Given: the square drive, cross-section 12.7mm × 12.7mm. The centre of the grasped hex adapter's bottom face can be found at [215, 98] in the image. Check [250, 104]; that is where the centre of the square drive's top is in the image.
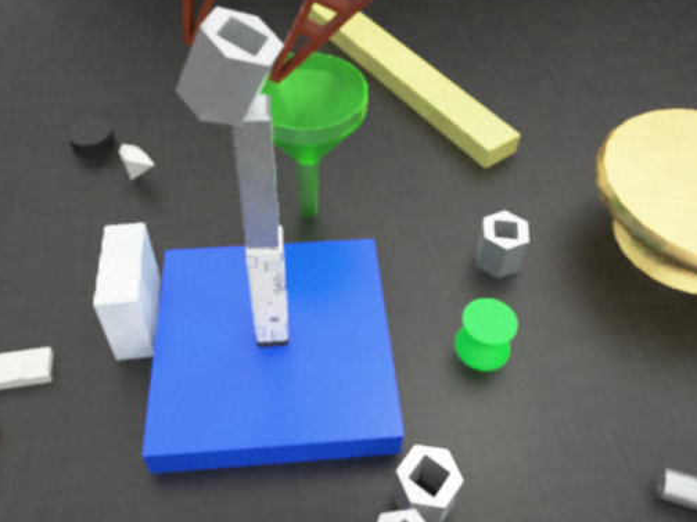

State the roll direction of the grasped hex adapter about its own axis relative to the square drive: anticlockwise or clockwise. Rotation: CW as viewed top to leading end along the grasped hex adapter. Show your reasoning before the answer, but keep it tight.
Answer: Across its leading end, its midline runs from [183, 80] to [247, 116]
Matched to the square drive, that would run from [180, 88] to [249, 108]
So it's rolled about 20° clockwise
=> Clockwise
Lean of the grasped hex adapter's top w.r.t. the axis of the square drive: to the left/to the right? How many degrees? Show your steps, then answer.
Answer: Leading end at [215, 98]
20 mm back along its center line: [236, 50]
If it were straight, that would be at [208, 45]
The difference has a component of 27.8 px to the right
At about 3.43 px/mm, that's 27.8 / 3.43 = 8.1 mm
Its top leans asin(8.1 / 20) = 24° that way, so its leading end points to the left
=> 24° right
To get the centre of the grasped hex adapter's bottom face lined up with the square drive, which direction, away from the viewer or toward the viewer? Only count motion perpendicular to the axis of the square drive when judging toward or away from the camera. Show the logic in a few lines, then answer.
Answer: Leading end at [215, 98], square drive at [250, 104]
Gap along the axis ≈ 5.9 mm
Pushed straight on, it lands at [217, 113]
Its miss has a component of 5.0 px toward the viewer
Scale that way ≈ 1.97 px/mm
Offset = 5.0 / 1.97 = 2.5 mm
=> Away
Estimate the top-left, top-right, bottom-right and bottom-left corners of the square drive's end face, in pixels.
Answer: [234, 95], [266, 93], [266, 114], [233, 115]
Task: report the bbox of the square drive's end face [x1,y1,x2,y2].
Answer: [233, 93, 266, 115]
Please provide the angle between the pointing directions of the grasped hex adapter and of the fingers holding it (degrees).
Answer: 0
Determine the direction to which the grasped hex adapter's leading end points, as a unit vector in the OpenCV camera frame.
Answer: [-0.43, 0.63, 0.65]
